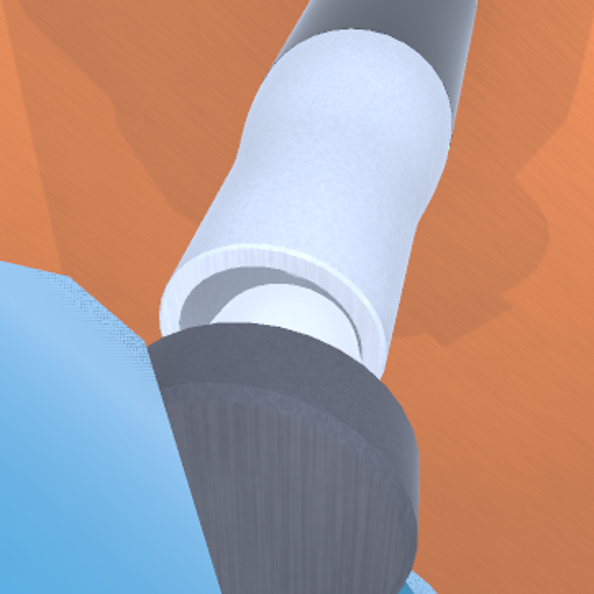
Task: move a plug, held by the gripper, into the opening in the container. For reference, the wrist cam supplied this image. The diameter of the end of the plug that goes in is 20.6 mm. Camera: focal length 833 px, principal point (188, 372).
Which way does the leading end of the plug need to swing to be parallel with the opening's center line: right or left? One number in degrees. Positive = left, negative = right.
-2
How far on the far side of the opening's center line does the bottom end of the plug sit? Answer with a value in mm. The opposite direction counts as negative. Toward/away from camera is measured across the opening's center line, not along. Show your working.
Leading end at (283, 347), opening at (267, 343)
Gap along the axis ≈ 3.3 mm
Pushed straight in, it lands at (290, 328)
Its miss has a component of 22.1 px to the near side
Scale that way ≈ 6.68 px/mm
Offset = 22.1 / 6.68 = 3.3 mm
=> -3.3
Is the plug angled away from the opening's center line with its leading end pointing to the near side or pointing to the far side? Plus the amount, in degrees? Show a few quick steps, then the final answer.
If it were straight, the plug would be seen about 43° from end-on
It's seen about 34° from end-on
Its tail end leans 43 - 34 = 9° to the near side, so its leading end points to the far side
=> 9° to the far side
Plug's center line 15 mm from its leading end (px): (260, 435)
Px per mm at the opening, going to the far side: 6.5
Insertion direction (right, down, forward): [0.31, -0.66, 0.69]
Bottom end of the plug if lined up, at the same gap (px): (260, 362)
